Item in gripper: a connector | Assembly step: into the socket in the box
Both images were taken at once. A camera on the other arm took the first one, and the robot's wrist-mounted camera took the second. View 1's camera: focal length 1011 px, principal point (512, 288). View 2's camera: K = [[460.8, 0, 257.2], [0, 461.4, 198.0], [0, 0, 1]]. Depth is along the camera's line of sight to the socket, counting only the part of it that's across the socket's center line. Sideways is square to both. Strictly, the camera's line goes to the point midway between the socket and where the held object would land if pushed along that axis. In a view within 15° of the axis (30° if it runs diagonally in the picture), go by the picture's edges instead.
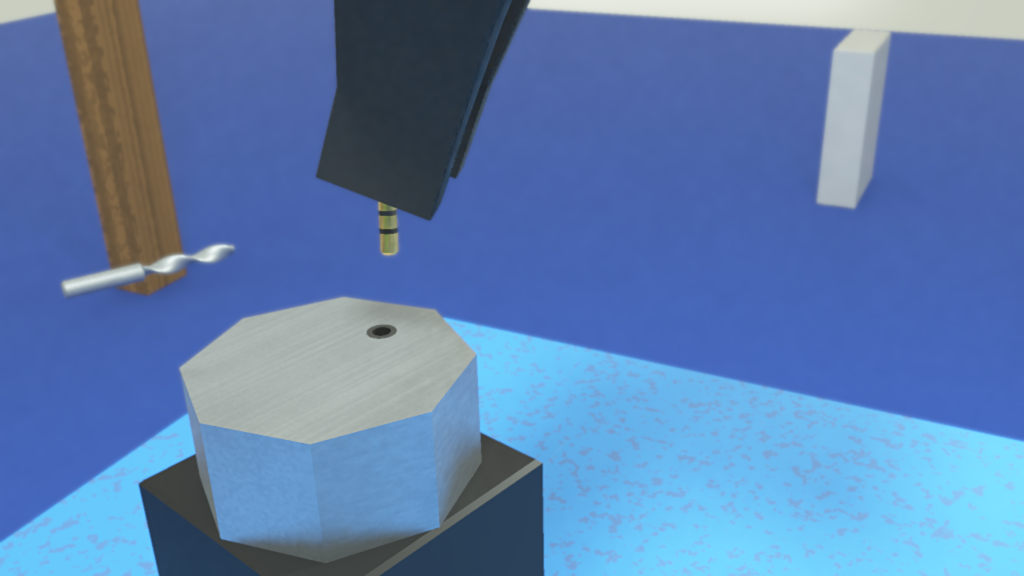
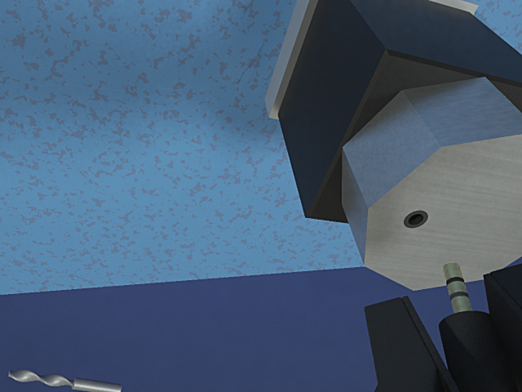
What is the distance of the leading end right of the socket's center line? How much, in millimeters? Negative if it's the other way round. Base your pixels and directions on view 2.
2.1

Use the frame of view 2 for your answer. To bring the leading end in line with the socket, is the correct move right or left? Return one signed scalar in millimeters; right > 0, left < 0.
-2.1

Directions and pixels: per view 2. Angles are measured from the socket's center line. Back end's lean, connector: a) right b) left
b

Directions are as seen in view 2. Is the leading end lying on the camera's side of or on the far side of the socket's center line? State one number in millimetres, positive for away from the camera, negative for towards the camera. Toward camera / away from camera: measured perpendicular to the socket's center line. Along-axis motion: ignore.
-3.0

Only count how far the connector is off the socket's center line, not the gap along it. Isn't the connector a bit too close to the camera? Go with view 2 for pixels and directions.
Yes

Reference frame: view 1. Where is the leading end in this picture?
(389, 253)

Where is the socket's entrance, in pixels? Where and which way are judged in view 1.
(381, 331)

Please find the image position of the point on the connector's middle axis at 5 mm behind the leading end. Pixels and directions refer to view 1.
(388, 228)

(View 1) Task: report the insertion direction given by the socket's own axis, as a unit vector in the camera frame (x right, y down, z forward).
[0.02, 0.90, 0.43]

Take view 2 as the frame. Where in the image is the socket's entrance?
(415, 219)

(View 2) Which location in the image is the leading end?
(450, 265)

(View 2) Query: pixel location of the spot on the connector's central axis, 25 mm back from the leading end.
(481, 380)

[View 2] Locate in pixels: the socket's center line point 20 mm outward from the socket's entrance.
(449, 283)

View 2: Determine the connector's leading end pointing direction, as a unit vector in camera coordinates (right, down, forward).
[0.07, -0.72, 0.69]

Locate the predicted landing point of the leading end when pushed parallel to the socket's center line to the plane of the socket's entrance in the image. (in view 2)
(419, 208)

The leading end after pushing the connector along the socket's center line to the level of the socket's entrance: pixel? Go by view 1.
(396, 335)
